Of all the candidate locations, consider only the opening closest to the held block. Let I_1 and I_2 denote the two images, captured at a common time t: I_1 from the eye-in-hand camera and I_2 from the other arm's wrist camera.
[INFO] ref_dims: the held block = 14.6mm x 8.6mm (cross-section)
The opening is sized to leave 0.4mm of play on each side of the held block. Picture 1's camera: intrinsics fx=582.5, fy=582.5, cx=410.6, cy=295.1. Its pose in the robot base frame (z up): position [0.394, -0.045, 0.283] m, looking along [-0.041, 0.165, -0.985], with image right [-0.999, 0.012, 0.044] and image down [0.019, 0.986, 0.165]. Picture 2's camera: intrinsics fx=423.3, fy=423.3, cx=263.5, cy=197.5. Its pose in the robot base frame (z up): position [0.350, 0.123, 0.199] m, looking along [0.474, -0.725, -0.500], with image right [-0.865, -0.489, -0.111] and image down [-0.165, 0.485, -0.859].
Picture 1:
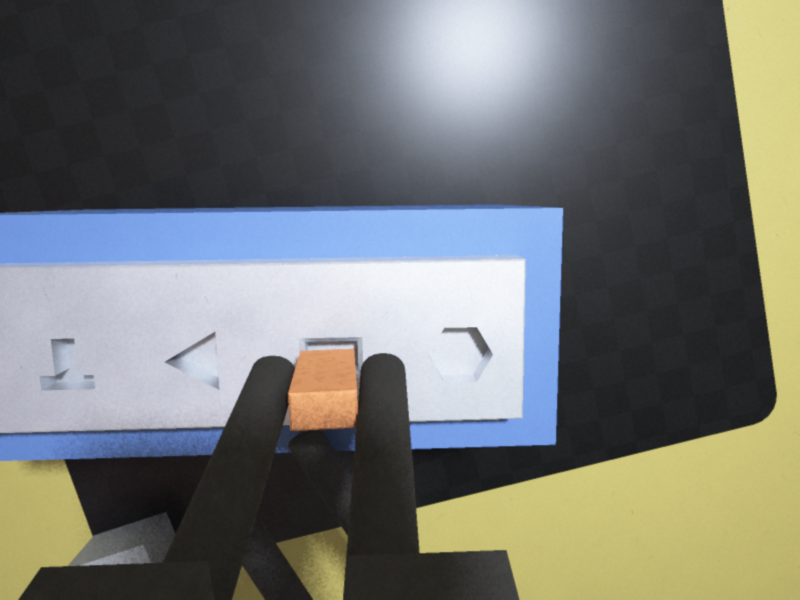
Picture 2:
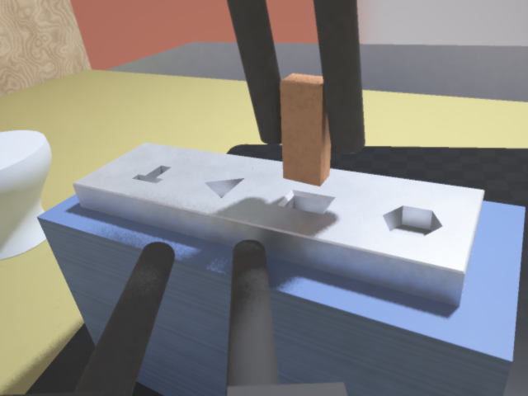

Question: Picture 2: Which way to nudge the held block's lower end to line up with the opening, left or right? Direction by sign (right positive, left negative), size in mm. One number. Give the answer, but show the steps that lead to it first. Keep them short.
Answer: Tip at (306, 177), opening at (306, 201)
Gap along the axis ≈ 9.4 mm
Pushed straight in, it lands at (307, 200)
Its miss has a component of 1.1 px right
Scale that way ≈ 2.69 px/mm
Offset = 1.1 / 2.69 = 0.4 mm
Answer: -0.4
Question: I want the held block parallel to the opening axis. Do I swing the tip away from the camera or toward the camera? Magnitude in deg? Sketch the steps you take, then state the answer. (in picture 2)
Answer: If it were straight, the held block would be seen about 62° from end-on
It's seen about 60° from end-on
Its tail end leans 62 - 60 = 2° toward the camera, so its tip points away from the camera
Answer: toward, 2°
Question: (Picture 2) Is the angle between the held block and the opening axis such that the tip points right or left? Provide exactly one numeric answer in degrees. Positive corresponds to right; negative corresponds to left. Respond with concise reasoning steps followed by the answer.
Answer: Tip at (306, 177)
30 mm back along its center line: (306, 97)
If it were straight, that would be at (300, 97)
The difference has a component of 5.7 px right
At about 3.07 px/mm, that's 5.7 / 3.07 = 1.9 mm
Its tail end leans asin(1.9 / 30) = 4° that way, so its tip points left
Answer: -4
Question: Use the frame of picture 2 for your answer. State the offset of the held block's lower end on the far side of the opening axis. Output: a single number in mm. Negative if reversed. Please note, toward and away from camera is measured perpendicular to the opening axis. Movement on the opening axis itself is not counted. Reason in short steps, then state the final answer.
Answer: Picture 2: tip at (306, 177), opening at (306, 201)
Picture 1: tip at (327, 364), opening at (331, 358)
Let g be the gap along the axis, d the offset away from picture 2's camera, and s the offset to the right in picture 2
s ≈ 0.4 mm
In picture 2 it looks 8.5 mm out along the axis: 0.86 g + 0.52 d = 8.5
In picture 1 it looks 1.8 mm out along the axis: 0.28 g - 0.66 d - 0.69 s = 1.8
Solving: g = 9.4 mm, d = 0.8 mm
Answer: 0.8
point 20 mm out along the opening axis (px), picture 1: (324, 379)
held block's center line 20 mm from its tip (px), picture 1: (325, 387)
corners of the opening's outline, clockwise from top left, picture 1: (304, 343), (357, 342), (358, 373), (305, 374)
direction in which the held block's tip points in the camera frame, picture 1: [-0.11, -0.16, 0.98]
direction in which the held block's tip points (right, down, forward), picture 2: [0.05, 0.84, 0.53]
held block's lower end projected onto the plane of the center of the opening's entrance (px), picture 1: (331, 355)
